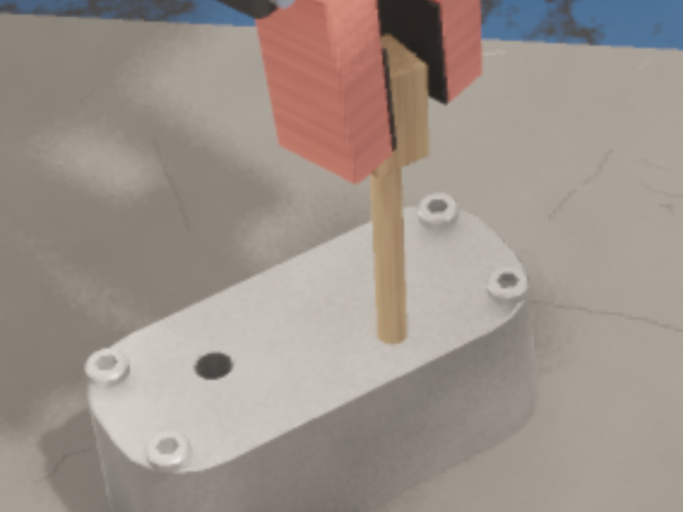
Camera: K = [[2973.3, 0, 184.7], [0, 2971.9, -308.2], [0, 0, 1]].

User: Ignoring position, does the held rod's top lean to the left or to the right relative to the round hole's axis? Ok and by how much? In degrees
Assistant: right, 4.0 degrees
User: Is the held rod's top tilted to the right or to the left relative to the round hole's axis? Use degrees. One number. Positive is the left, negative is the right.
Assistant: -4.0
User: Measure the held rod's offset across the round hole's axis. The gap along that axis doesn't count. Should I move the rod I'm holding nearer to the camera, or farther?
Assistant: I should move it farther.
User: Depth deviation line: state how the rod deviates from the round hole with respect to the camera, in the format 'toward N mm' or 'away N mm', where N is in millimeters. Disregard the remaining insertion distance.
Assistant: toward 9 mm
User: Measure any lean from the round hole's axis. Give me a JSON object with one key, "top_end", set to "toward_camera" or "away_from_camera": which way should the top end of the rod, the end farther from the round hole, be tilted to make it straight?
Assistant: {"top_end": "toward_camera"}
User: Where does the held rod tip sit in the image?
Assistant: (392, 334)
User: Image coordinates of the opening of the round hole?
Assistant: (213, 364)
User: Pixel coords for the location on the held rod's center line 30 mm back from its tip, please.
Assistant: (385, 170)
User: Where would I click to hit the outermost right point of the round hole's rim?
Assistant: (232, 361)
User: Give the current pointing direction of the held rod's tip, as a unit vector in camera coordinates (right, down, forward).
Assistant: [0.06, 0.88, 0.48]
